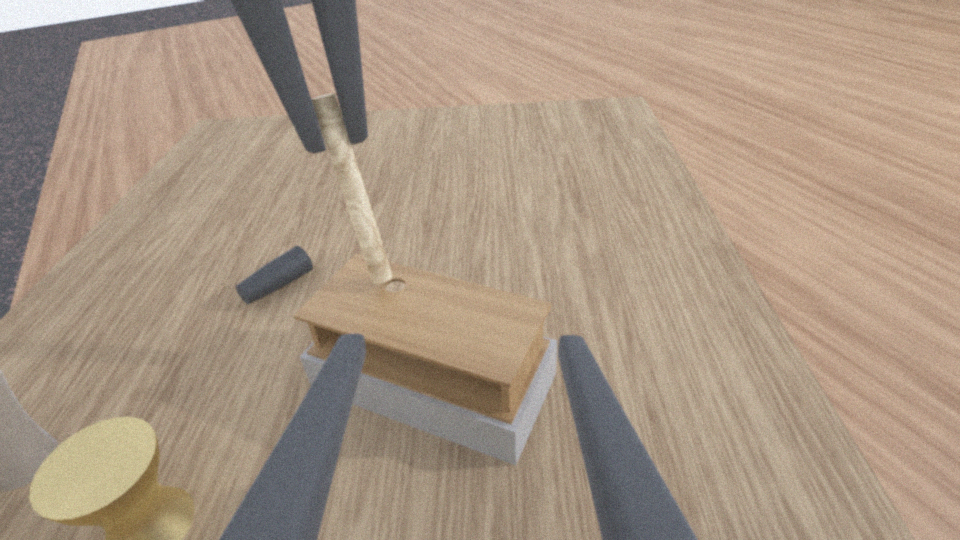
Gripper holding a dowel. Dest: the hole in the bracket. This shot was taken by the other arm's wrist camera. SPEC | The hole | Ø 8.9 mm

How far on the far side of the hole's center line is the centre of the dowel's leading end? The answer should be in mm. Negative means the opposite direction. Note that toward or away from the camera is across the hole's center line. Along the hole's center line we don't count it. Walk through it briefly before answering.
Bottom at [382, 278], hole at [394, 285]
Gap along the axis ≈ 3.7 mm
Pushed straight in, it lands at [383, 285]
Its miss has a component of 1.8 px further from the camera
Scale that way ≈ 1.53 px/mm
Offset = 1.8 / 1.53 = 1.2 mm
Final answer: 1.2
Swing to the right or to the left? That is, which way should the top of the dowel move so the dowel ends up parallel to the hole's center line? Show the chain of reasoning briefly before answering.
Bottom at [382, 278]
50 mm back along its center line: [343, 160]
If it were straight, that would be at [358, 169]
The difference has a component of 13.5 px to the left
At about 2.83 px/mm, that's 13.5 / 2.83 = 4.8 mm
Its top leans asin(4.8 / 50) = 6° that way, so its bottom points to the right
Final answer: right
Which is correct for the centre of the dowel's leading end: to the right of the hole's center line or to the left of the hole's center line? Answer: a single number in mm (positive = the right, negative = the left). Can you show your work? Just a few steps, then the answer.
Bottom at [382, 278], hole at [394, 285]
Gap along the axis ≈ 3.7 mm
Pushed straight in, it lands at [383, 285]
Its miss has a component of 11.0 px to the left
Scale that way ≈ 2.46 px/mm
Offset = 11.0 / 2.46 = 4.5 mm
Final answer: -4.5
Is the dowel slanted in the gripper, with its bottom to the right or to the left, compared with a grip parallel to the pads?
right
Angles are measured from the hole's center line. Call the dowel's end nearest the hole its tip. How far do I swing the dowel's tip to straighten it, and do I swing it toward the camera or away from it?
15°, away from the camera
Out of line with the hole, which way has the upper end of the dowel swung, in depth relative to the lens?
Away from the lens
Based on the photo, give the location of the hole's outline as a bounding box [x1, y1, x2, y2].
[384, 278, 405, 292]
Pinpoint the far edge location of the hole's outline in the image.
[393, 278]
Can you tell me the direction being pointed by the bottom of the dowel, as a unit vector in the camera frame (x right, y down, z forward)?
[0.21, 0.88, 0.41]
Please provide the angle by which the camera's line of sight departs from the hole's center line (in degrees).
51
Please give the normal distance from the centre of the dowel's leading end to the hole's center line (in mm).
4.6
